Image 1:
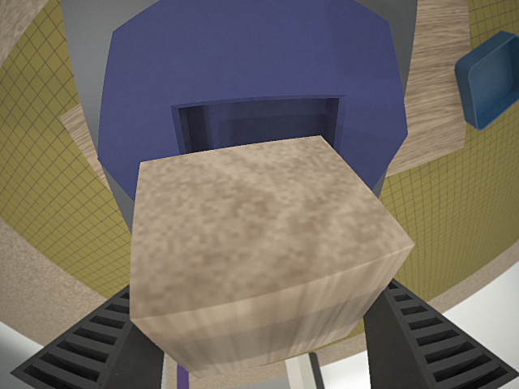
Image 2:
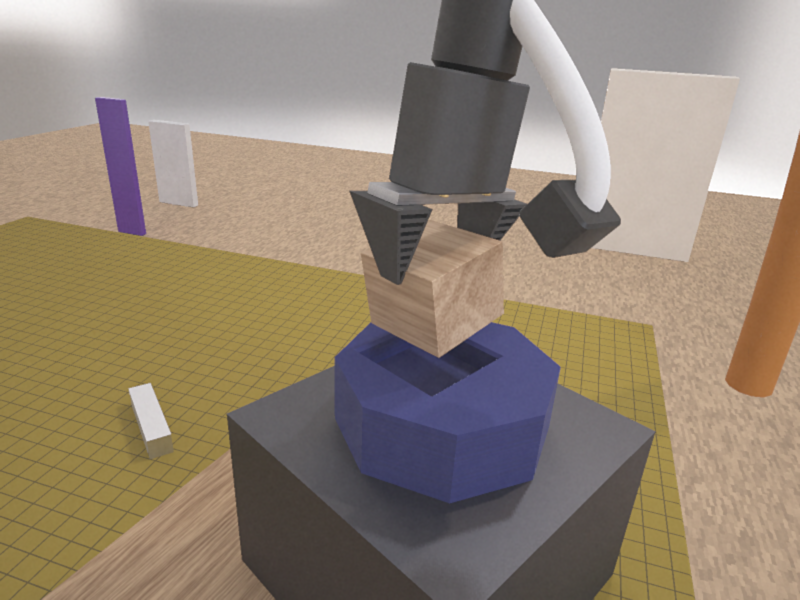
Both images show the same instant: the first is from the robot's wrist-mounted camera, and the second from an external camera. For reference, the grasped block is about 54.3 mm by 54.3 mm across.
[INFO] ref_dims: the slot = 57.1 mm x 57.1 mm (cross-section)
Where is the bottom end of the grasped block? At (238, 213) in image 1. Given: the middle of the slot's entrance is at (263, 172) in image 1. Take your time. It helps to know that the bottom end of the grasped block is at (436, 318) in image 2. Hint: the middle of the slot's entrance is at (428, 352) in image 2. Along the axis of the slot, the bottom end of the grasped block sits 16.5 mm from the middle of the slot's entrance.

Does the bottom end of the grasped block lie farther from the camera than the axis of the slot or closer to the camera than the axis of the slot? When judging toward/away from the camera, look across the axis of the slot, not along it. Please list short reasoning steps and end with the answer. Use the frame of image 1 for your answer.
Image 1: leading end at (238, 213), slot at (263, 172)
Image 2: leading end at (436, 318), slot at (428, 352)
Let g be the gap along the axis, d the offset away from image 1's camera, and s the offset to the right in image 1
s ≈ -11.3 mm
In image 1 it looks 12.0 mm out along the axis: 0.57 g + 0.82 d + 0.08 s = 12.0
In image 2 it looks 20.1 mm out along the axis: 0.86 g + 0.31 d - 0.41 s = 20.1
Solving: g = 16.4 mm, d = 4.3 mm
Answer: farther
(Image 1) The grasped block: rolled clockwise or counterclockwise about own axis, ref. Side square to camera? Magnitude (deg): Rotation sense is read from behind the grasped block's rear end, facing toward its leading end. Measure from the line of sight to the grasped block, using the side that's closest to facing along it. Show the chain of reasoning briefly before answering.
Across its leading end, its midline runs from (162, 227) to (309, 199)
Square to the camera, that would run from (166, 236) to (310, 190)
So it's rolled about 10° clockwise
Answer: clockwise, 10°
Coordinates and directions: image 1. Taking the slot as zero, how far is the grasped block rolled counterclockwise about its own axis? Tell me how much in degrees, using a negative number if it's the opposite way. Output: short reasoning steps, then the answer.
Across its leading end, its midline runs from (162, 227) to (309, 199)
Matched to the slot, that would run from (162, 229) to (310, 197)
So it's rolled about 2° clockwise
Answer: -2
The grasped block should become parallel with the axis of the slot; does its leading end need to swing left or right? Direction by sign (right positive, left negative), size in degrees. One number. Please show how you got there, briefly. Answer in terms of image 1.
Leading end at (238, 213)
30 mm back along its center line: (263, 287)
If it were straight, that would be at (245, 287)
The difference has a component of 17.3 px right
At about 3.65 px/mm, that's 17.3 / 3.65 = 4.7 mm
Its rear end leans asin(4.7 / 30) = 9° that way, so its leading end points left
Answer: 9
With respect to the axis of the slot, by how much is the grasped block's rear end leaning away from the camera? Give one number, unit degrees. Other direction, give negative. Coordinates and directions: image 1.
3
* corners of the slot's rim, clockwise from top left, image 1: (177, 110), (341, 100), (324, 217), (202, 230)
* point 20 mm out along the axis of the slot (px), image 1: (271, 206)
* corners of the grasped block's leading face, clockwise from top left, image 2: (371, 323), (435, 286), (503, 313), (438, 358)
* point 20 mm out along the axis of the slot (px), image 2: (431, 322)
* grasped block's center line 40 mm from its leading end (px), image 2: (431, 256)
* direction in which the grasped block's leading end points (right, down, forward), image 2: [0.10, 0.86, 0.50]
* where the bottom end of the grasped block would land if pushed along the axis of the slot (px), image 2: (434, 343)
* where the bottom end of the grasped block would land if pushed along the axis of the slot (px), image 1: (236, 185)
